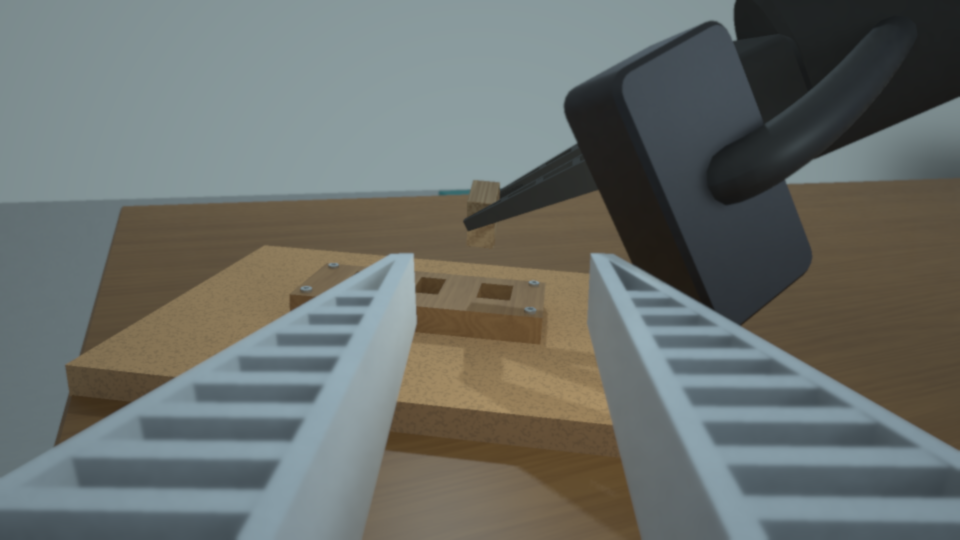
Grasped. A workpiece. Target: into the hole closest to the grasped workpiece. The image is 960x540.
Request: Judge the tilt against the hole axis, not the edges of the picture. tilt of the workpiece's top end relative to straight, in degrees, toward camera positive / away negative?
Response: +22°
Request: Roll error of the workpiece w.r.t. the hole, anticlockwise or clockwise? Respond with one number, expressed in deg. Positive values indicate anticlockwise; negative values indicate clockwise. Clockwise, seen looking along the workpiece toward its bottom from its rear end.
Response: 0
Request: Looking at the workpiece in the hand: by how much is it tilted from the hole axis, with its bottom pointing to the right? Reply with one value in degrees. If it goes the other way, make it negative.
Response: +1
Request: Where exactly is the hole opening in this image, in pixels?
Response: (495,291)
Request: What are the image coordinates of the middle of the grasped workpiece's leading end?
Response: (482,236)
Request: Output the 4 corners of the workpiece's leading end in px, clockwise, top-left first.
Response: (472,223), (498,225), (493,249), (466,246)
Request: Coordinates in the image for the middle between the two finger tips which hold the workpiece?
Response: (470,217)
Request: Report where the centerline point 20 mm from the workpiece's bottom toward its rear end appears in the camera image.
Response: (483,198)
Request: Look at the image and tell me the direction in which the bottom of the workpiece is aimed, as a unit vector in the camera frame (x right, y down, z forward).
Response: [-0.02, 0.77, 0.63]
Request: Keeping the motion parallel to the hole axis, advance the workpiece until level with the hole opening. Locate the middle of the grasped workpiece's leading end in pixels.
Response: (479,289)
